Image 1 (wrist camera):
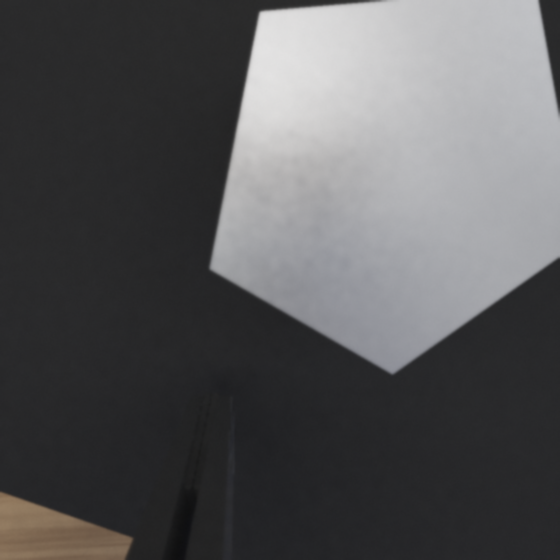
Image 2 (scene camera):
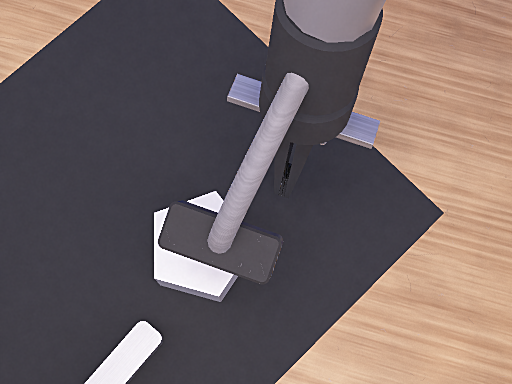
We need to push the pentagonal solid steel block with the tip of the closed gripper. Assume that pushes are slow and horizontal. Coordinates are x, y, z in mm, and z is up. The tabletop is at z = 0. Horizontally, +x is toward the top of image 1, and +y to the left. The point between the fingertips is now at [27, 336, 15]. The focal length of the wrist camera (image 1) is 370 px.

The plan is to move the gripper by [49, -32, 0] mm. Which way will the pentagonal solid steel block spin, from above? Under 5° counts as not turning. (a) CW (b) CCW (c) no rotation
c

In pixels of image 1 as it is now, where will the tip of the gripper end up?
[328, 244]

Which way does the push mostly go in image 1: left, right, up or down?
up

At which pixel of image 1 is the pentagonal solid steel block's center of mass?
[372, 189]
